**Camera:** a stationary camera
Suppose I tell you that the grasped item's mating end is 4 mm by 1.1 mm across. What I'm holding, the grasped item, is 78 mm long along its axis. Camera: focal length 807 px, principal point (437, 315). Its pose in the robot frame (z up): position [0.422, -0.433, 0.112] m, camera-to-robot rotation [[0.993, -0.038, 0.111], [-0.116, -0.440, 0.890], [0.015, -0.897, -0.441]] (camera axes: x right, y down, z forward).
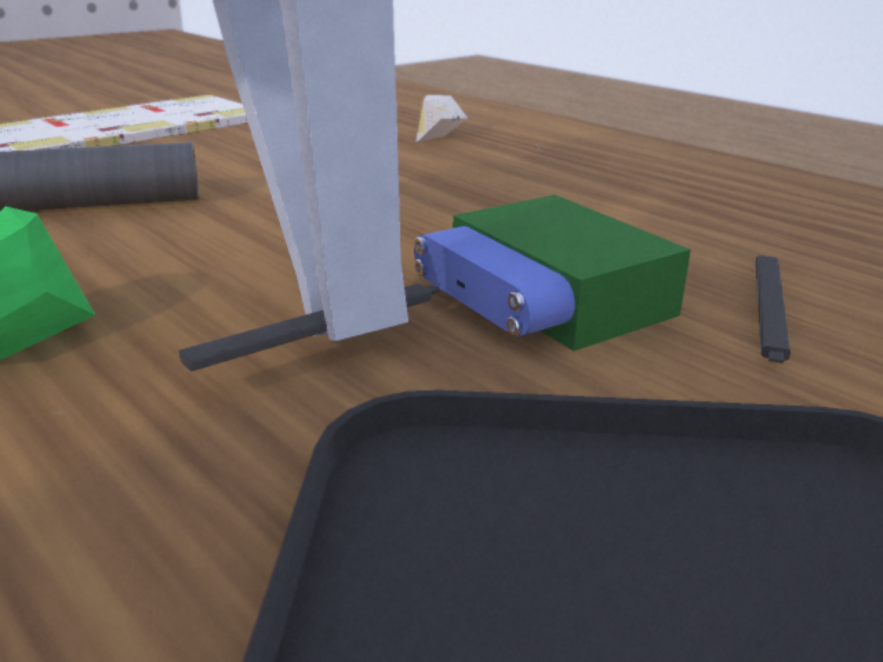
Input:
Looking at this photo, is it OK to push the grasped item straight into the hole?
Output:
No. Tilt the grasped item's back end 5° away from the viewer, pivoting on its tip. Shift the grasped item 1 mm toward the bottom of the picture and 1 mm toward the viewer. Then slide it straight in.
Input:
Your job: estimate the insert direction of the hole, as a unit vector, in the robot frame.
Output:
[0.90, 0.45, 0.00]
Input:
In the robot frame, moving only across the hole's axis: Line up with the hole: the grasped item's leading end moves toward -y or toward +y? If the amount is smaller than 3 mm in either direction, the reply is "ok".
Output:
ok
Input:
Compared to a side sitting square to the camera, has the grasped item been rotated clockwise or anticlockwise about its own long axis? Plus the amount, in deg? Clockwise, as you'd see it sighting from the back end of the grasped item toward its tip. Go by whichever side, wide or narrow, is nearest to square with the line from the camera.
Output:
Can't tell exactly from this view: probably between 36° clockwise and 11° anticlockwise. A closer look or another angle would help.
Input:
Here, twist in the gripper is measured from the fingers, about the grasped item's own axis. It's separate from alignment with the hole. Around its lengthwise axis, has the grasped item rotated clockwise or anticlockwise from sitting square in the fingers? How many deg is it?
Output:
Hard to tell from this view: probably between 29° clockwise and 18° anticlockwise. A closer look or another angle would help.
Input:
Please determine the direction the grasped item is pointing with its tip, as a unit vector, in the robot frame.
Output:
[0.85, 0.52, -0.02]
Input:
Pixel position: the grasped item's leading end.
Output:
(435, 288)
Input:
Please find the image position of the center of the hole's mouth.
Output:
(460, 284)
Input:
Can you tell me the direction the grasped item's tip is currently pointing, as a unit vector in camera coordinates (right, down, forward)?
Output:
[0.79, -0.25, 0.56]
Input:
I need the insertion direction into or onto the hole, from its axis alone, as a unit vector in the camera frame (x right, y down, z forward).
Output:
[0.84, -0.23, 0.50]
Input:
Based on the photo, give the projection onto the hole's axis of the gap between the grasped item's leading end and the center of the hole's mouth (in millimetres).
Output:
8 mm
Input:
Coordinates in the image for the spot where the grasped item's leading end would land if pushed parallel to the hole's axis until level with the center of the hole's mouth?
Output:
(458, 282)
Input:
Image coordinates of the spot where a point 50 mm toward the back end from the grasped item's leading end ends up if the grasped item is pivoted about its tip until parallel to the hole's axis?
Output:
(281, 328)
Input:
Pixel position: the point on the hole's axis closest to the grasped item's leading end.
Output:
(437, 290)
